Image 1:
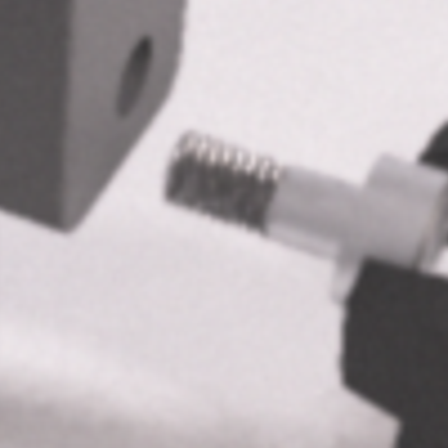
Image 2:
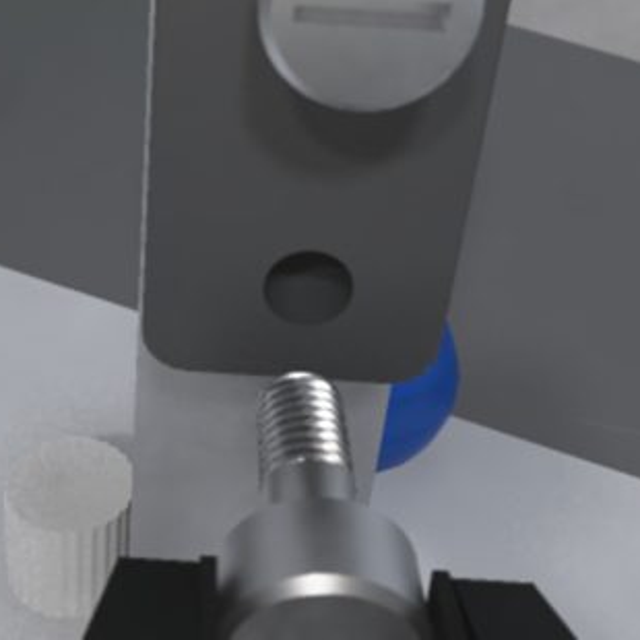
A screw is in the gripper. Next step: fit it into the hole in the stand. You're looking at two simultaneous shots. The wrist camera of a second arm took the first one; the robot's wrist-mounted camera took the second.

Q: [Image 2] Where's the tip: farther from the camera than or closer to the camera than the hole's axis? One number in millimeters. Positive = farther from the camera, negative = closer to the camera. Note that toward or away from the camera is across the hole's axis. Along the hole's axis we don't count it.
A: 11
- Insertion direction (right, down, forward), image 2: [0.03, -0.43, 0.90]
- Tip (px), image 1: (176, 166)
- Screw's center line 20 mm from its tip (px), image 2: (312, 541)
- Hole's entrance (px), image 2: (308, 289)
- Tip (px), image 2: (299, 403)
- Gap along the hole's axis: 7 mm
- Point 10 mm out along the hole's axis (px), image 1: (211, 102)
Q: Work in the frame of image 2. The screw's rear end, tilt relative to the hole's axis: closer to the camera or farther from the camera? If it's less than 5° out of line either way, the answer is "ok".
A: ok
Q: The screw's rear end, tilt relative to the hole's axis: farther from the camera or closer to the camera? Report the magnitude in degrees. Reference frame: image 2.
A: 0°
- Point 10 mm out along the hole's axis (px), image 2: (314, 342)
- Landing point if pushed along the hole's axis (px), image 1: (128, 150)
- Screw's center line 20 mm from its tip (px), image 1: (330, 218)
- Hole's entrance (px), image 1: (134, 76)
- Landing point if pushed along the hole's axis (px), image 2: (296, 367)
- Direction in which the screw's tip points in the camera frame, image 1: [-0.90, -0.32, 0.30]
